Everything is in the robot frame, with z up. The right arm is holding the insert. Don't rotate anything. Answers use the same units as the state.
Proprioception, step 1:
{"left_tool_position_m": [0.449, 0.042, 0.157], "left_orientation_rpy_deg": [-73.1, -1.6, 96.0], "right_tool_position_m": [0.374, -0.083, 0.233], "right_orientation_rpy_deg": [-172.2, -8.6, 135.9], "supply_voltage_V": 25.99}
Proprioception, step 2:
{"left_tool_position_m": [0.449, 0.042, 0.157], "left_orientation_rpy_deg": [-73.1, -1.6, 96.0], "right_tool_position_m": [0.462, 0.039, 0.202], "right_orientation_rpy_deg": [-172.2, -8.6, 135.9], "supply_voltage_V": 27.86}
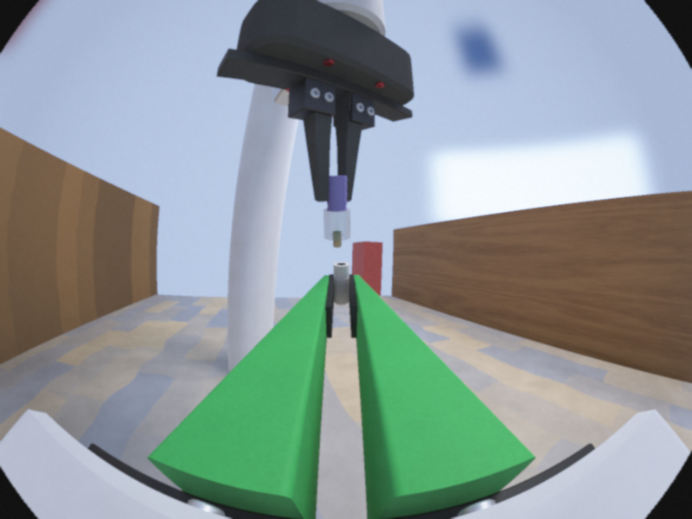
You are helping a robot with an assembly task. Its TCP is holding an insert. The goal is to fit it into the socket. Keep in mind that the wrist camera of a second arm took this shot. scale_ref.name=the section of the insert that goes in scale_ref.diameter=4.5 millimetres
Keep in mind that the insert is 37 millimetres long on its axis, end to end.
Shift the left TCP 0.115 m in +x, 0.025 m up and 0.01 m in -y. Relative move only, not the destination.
[0.115, -0.010, 0.025]

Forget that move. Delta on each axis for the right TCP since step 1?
[0.088, 0.122, -0.031]
